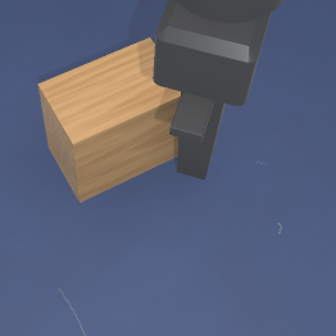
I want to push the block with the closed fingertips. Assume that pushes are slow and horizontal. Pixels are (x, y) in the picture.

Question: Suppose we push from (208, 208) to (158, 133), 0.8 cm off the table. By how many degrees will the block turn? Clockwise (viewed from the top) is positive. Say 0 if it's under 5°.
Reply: -31
